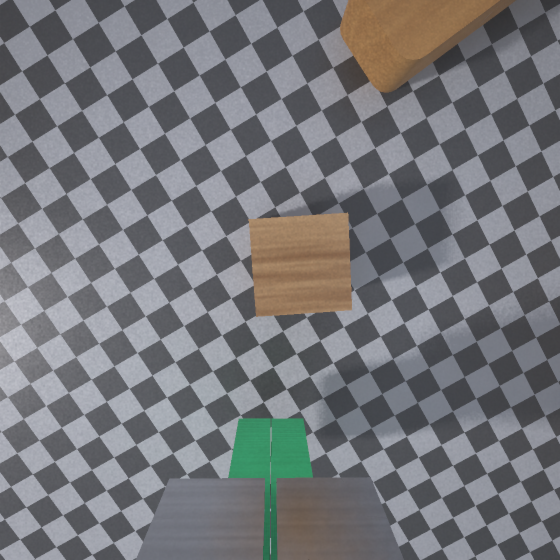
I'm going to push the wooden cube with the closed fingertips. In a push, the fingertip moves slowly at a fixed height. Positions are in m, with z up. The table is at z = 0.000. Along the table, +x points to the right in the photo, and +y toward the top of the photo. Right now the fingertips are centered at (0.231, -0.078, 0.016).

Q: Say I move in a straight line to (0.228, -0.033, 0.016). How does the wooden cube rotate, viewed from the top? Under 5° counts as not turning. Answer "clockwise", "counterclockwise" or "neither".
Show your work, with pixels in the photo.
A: The push goes from (270, 450) to (258, 290).
In the photo, it goes mostly up.
The center of mass is at (297, 261).
The push's line passes left of the center of mass.
Pushing up, left of the center of mass, turns it clockwise.
Answer: clockwise
